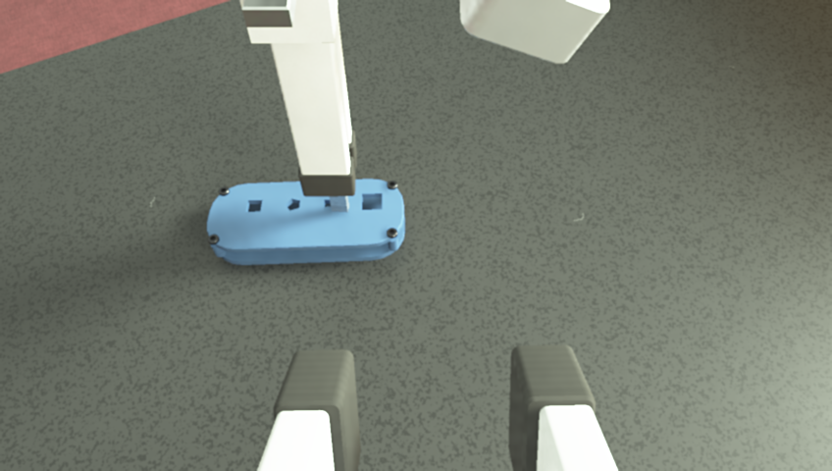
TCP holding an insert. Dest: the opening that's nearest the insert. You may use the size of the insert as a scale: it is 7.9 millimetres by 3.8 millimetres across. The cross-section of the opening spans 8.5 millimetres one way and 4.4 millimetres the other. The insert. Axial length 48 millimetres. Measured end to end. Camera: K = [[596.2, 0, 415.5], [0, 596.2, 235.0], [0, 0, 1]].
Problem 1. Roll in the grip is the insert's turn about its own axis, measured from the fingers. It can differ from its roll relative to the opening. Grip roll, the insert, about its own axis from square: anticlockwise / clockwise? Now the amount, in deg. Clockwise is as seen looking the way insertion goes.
5 degrees clockwise
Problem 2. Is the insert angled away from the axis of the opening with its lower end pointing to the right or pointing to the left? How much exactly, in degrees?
2 degrees left
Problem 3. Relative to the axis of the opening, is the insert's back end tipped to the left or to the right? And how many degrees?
2 degrees right
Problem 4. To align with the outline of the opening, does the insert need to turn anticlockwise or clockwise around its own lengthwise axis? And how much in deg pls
5 degrees anticlockwise
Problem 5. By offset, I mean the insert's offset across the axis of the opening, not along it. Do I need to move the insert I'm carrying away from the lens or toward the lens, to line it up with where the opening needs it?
I need to move it away from the lens.
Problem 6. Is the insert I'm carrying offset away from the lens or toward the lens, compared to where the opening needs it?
It's offset toward the lens.
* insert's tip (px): (340, 208)
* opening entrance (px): (332, 203)
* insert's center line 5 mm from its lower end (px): (339, 203)
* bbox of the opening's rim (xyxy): [323, 199, 341, 206]
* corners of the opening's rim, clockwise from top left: (324, 199), (341, 199), (340, 206), (323, 206)
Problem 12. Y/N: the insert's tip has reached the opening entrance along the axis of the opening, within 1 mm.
yes
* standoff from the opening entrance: 0 mm
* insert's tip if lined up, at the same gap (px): (332, 202)
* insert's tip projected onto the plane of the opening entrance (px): (340, 209)
